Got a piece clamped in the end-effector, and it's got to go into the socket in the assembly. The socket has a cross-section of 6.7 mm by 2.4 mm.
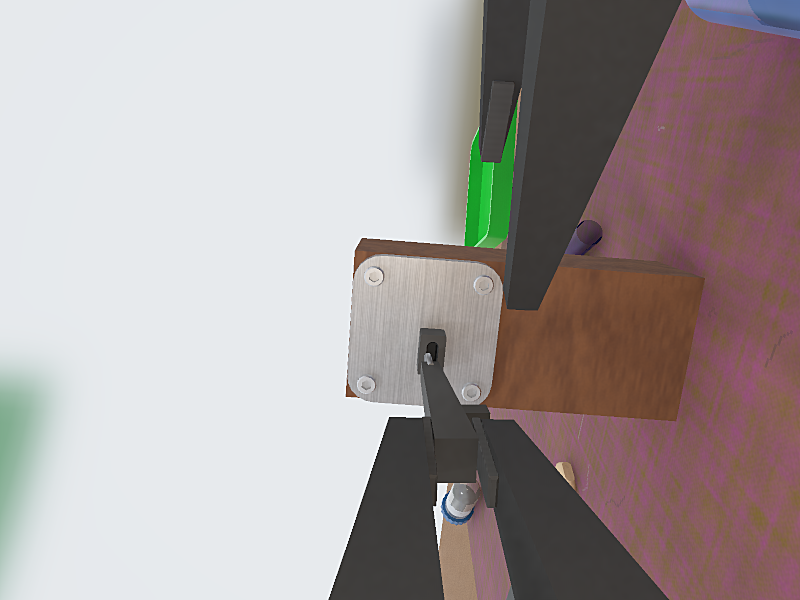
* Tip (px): [427, 363]
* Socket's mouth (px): [431, 355]
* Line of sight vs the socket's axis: 19 degrees
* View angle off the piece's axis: 20 degrees
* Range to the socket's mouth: 14.7 cm
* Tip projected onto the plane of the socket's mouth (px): [427, 361]
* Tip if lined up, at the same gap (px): [432, 357]
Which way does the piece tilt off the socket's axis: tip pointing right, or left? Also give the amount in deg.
Left, 3 degrees
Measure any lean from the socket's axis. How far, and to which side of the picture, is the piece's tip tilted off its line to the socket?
3° to the left
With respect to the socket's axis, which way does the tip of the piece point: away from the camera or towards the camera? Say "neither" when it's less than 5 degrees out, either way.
neither
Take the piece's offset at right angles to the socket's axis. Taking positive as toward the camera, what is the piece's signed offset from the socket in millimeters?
-1.5 mm
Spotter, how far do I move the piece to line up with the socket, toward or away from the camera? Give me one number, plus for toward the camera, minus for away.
+1.5 mm
